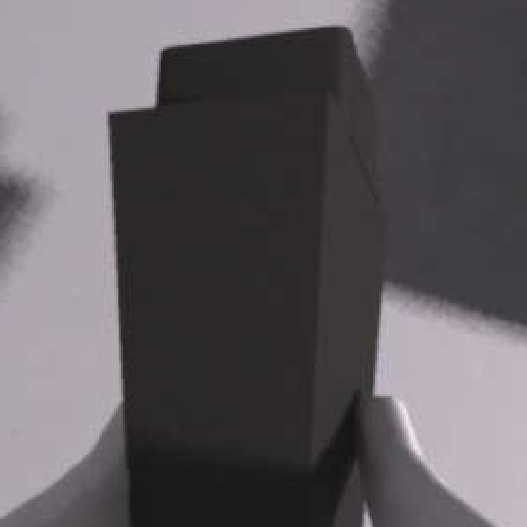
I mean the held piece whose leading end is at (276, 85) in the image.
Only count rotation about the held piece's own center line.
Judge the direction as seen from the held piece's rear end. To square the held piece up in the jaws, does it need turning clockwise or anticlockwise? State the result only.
clockwise
